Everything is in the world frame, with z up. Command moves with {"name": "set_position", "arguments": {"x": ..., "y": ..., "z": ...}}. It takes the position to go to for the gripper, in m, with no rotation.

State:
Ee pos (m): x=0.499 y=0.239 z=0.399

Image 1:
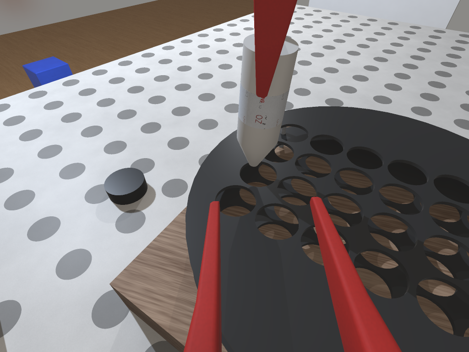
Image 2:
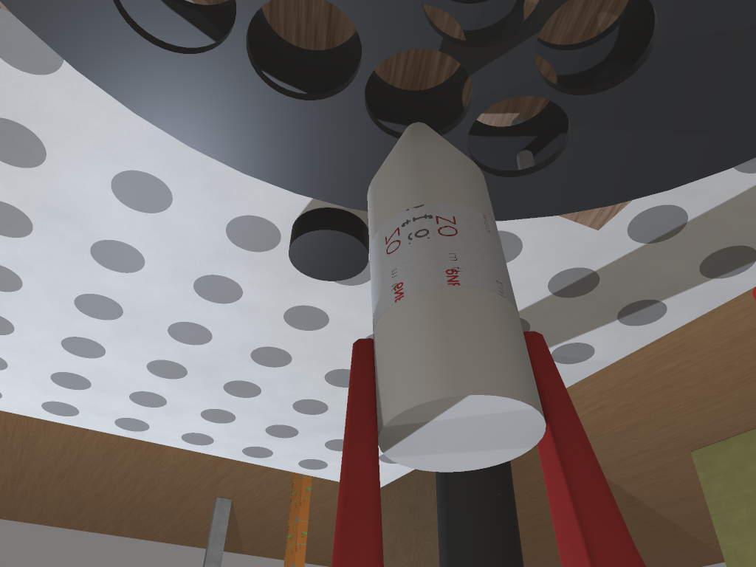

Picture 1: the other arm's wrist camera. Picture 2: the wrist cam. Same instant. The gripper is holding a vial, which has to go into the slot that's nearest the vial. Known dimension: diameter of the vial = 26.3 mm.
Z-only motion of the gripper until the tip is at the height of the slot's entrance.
{"name": "set_position", "arguments": {"x": 0.499, "y": 0.239, "z": 0.390}}
